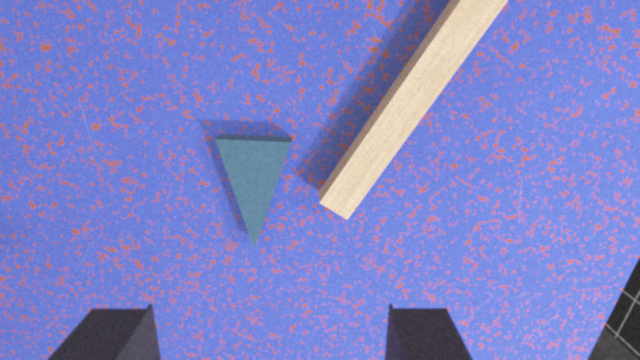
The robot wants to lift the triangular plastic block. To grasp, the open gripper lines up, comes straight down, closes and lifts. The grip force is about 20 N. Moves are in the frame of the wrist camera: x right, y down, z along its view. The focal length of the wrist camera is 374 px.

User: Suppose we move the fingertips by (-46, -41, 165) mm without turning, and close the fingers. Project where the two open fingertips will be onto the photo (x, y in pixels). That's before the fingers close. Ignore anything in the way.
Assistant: (194, 175) and (275, 175)

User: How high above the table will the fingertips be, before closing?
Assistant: 4 mm

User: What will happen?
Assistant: A finger hits the triangular plastic block on the way in.
